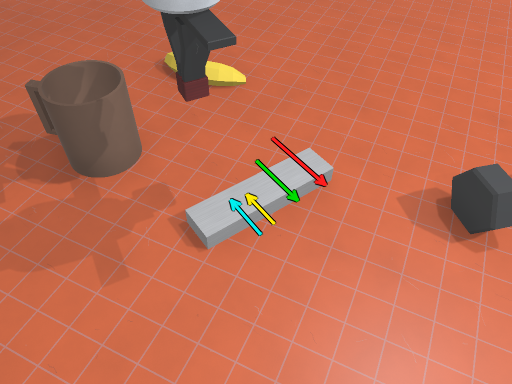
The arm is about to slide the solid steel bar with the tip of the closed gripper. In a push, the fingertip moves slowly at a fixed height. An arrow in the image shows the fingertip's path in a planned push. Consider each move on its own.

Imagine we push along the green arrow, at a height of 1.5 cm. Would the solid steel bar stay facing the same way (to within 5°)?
No

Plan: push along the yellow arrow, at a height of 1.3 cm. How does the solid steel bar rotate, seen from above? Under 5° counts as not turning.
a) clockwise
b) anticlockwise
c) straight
a

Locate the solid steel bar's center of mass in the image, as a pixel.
(263, 194)
